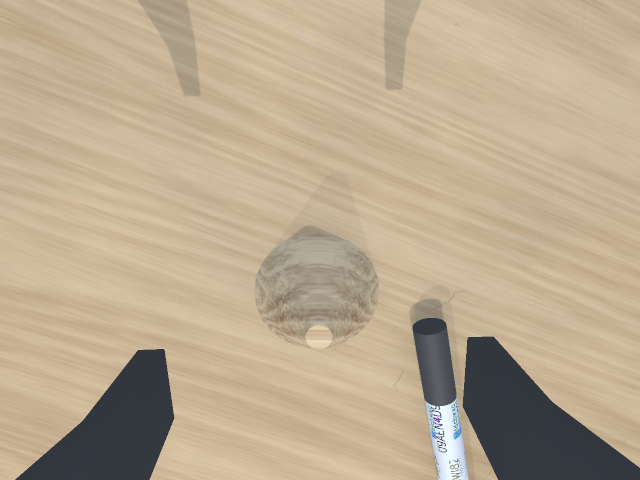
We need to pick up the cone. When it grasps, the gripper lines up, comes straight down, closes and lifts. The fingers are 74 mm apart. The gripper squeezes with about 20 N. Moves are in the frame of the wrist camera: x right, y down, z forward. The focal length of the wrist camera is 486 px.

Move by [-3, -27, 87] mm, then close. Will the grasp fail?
Yes.

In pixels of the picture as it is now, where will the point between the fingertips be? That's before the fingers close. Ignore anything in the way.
[310, 257]

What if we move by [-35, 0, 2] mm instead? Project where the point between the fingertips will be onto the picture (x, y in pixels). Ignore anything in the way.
[180, 376]

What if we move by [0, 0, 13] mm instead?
[318, 365]
